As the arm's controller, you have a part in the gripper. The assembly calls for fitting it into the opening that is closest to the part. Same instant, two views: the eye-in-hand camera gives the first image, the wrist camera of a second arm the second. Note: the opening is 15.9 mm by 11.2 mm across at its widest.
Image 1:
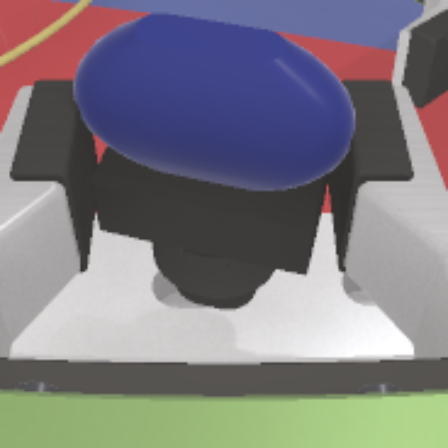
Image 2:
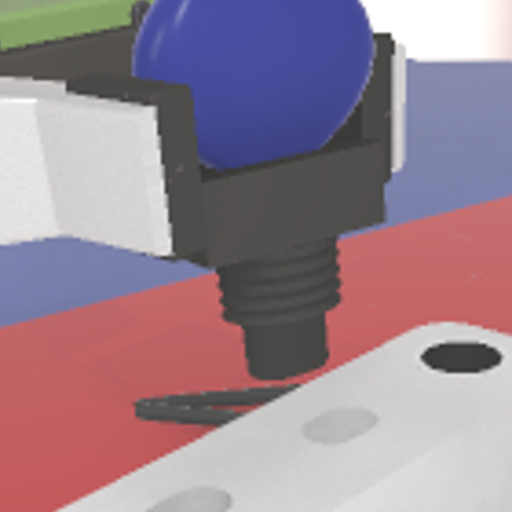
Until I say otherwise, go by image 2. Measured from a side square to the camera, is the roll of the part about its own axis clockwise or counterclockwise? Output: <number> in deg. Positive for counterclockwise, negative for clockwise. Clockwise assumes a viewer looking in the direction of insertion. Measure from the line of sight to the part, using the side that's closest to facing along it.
30
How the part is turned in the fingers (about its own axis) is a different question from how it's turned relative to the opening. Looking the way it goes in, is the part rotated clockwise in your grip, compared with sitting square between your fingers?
Yes
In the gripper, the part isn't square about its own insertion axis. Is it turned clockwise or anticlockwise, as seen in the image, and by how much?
clockwise, 15°
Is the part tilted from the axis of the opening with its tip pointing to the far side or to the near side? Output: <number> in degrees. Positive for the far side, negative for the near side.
-3
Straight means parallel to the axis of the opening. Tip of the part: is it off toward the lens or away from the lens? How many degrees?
Toward the lens, 3°
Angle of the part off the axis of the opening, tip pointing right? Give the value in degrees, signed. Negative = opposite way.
3
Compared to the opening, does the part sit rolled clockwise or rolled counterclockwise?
clockwise
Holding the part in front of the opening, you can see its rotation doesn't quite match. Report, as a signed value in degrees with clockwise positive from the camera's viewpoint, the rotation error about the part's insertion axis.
+15 degrees
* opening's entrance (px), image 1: x=191, y=284
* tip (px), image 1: x=216, y=283
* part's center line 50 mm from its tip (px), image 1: x=210, y=84
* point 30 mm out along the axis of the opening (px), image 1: x=186, y=181
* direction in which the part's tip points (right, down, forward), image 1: [0.01, 0.65, 0.76]
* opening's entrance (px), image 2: x=339, y=425
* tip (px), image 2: x=288, y=366
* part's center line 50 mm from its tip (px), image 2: x=253, y=27
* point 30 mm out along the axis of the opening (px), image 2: x=336, y=253
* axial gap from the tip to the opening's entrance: 10.8 mm
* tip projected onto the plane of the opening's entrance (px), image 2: x=291, y=423
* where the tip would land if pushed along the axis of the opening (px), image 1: x=216, y=316
